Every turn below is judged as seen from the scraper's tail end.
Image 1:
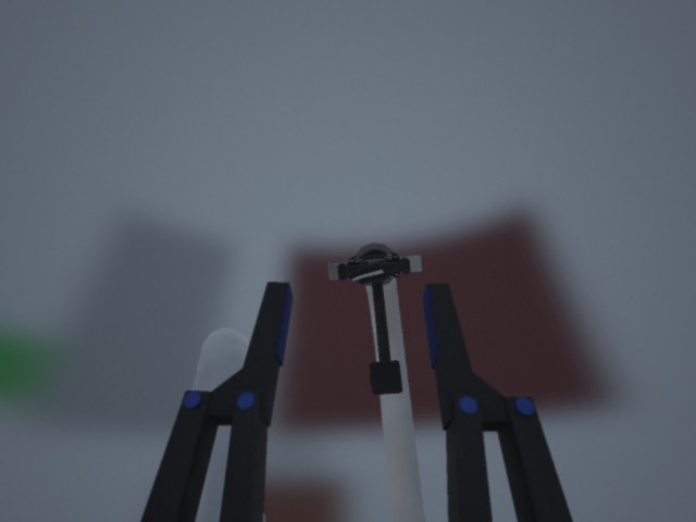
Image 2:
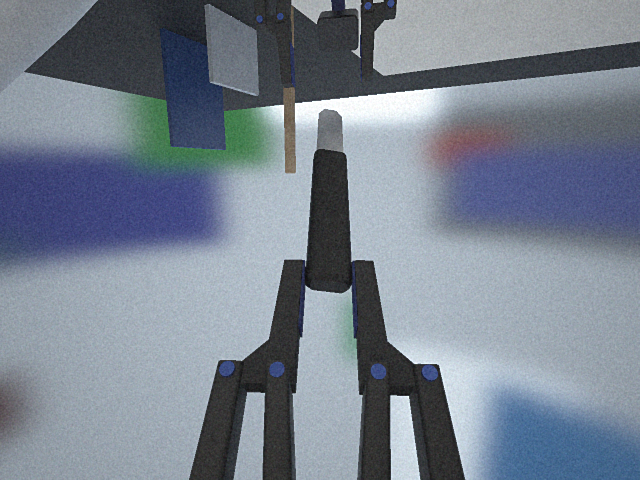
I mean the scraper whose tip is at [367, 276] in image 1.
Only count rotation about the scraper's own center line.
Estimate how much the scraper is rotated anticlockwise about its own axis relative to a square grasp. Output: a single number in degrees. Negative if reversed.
-10.5
